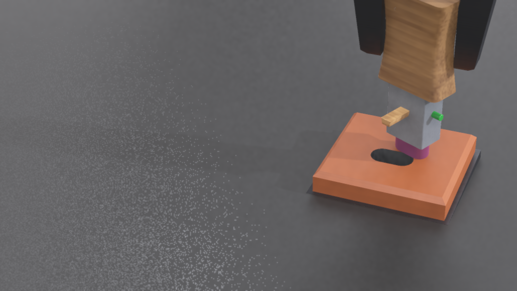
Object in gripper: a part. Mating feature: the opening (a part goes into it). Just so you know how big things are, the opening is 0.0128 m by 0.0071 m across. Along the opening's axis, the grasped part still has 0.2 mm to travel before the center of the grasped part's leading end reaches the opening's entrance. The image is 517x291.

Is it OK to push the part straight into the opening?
Not yet. Twist the part 24° counterclockwise, as seen from its tail end. Move the part 5.7 mm left and 3.9 mm closer to the camera. Then push it straight in.

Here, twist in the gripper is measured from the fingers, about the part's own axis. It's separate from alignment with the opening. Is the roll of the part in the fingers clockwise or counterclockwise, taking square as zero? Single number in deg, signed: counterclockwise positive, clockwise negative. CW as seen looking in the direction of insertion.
-24
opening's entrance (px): (392, 157)
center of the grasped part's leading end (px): (411, 150)
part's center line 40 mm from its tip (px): (420, 29)
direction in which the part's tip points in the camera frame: [0.03, 0.83, 0.55]
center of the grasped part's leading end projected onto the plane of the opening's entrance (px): (411, 151)
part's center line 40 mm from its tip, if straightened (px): (420, 29)
